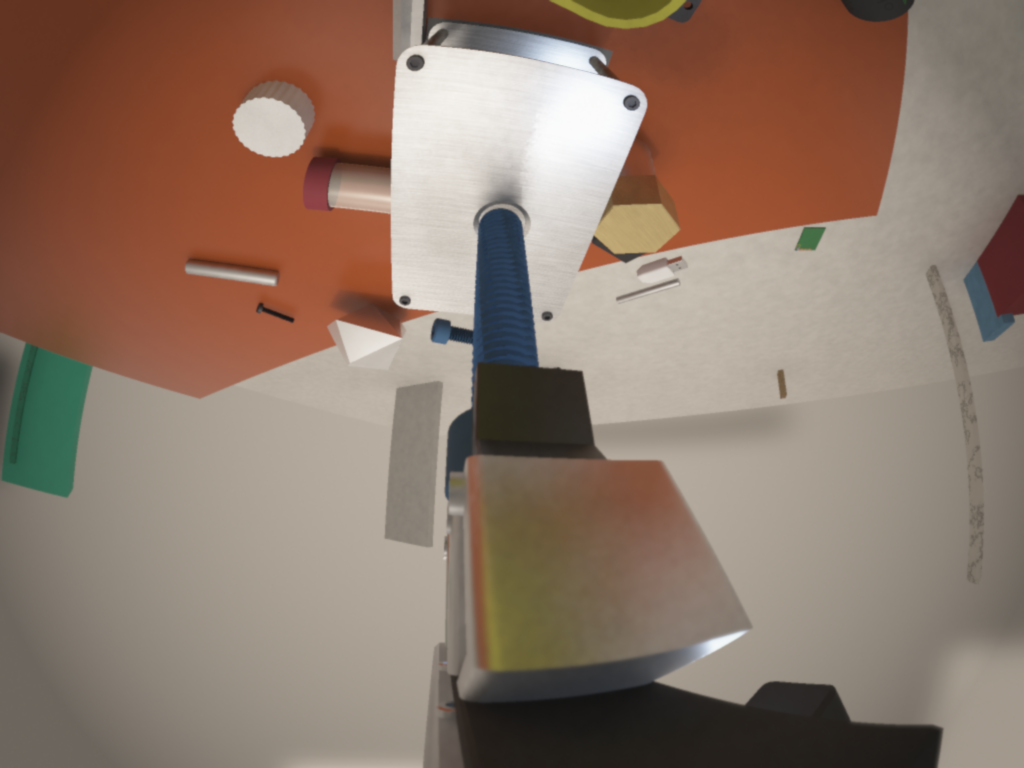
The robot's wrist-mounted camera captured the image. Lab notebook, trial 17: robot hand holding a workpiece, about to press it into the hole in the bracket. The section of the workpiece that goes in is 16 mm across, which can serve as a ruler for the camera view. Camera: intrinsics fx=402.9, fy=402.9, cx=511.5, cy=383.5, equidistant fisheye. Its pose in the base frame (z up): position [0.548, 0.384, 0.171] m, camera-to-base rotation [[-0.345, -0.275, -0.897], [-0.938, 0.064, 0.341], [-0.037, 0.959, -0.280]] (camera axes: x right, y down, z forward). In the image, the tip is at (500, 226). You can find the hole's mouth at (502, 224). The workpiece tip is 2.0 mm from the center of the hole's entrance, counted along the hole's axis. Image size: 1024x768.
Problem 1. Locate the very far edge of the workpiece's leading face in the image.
(500, 243)
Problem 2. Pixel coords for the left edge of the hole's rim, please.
(478, 224)
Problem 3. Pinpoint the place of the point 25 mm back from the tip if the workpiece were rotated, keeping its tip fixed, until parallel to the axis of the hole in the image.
(500, 272)
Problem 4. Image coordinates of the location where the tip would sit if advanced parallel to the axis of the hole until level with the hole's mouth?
(500, 223)
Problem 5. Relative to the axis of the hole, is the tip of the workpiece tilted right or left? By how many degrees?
Left, 1 degree
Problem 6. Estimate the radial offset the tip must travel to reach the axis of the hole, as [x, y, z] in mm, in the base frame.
[-0.8, -0.4, 0.1]
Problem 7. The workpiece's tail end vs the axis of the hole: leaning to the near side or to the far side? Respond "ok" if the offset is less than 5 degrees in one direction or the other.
Near side
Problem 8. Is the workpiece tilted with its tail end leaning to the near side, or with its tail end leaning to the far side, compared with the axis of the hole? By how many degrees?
Near side, 7 degrees
